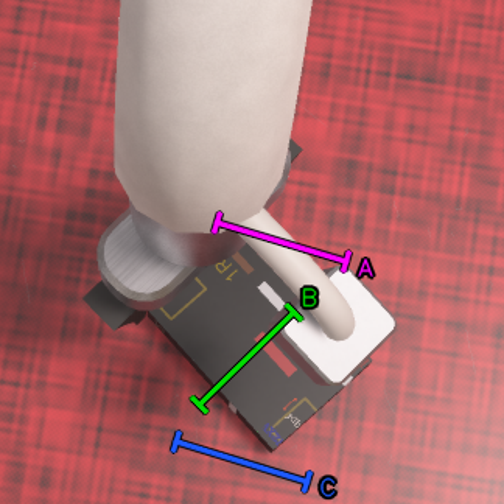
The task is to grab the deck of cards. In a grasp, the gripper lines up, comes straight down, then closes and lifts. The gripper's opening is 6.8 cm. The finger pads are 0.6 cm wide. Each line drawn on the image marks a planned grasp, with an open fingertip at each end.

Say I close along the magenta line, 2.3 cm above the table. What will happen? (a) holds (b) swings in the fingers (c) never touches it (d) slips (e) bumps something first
c
